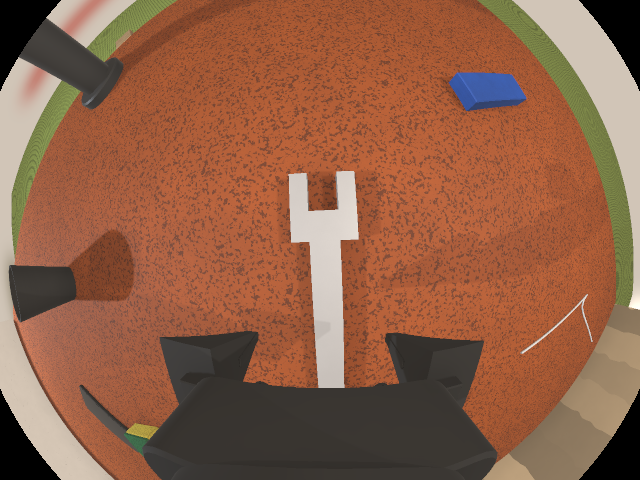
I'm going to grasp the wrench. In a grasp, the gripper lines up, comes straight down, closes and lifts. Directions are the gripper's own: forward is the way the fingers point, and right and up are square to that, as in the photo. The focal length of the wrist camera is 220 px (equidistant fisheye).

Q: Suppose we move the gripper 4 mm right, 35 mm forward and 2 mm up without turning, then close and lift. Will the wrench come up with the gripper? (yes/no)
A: no

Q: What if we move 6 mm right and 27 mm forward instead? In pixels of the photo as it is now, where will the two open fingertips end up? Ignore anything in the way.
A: (279, 319) and (383, 319)

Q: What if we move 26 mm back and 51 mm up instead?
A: (234, 242) and (411, 244)
